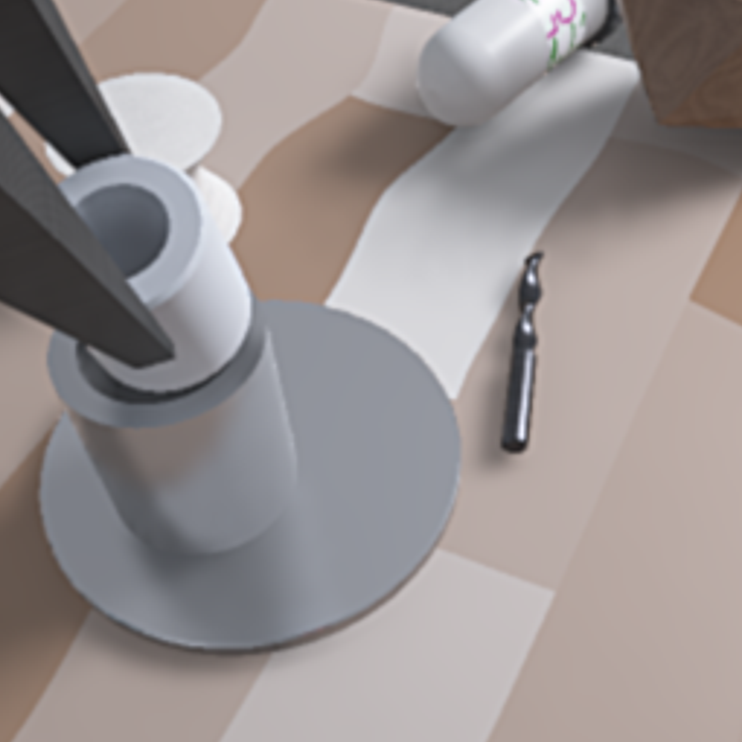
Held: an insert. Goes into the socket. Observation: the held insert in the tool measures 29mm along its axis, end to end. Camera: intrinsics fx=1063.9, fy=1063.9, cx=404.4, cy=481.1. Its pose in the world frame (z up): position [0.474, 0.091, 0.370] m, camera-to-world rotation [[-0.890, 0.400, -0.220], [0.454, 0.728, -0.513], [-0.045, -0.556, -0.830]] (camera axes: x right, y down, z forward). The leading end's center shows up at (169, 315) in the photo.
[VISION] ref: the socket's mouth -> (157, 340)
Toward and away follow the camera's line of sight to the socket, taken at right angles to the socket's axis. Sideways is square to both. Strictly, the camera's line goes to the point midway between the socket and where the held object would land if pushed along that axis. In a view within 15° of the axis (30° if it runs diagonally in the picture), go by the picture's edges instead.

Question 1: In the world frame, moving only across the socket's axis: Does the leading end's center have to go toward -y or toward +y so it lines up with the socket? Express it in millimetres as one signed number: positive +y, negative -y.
-1
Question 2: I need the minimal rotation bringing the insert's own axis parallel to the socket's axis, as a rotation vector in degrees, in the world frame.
[11, -10, 0]
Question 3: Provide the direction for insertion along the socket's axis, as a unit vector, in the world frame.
[0.00, 0.00, -1.00]
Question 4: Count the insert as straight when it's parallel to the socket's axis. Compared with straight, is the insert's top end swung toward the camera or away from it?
The top end is swung toward the camera.
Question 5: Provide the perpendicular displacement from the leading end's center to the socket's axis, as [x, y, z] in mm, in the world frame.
[3.7, -0.7, 0.0]
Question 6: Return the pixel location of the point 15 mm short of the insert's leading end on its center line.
(143, 275)
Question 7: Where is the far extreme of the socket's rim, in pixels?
(138, 285)
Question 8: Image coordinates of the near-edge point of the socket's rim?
(177, 399)
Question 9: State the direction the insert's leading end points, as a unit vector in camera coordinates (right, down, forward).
[0.11, 0.33, 0.94]
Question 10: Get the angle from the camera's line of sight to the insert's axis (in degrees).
33
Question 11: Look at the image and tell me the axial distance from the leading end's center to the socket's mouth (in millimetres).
6
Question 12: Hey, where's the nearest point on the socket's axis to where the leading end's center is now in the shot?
(149, 319)
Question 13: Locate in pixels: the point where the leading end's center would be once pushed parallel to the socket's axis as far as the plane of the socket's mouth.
(176, 335)
